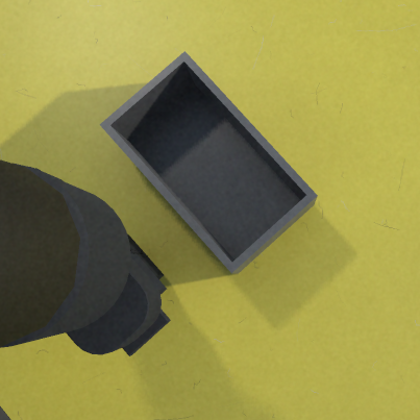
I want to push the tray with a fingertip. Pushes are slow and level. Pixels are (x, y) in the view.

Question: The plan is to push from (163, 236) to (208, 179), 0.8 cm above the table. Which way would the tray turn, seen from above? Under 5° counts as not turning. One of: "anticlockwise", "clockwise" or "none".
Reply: none

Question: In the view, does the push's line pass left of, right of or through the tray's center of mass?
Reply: Through it

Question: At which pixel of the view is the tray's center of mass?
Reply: (213, 168)
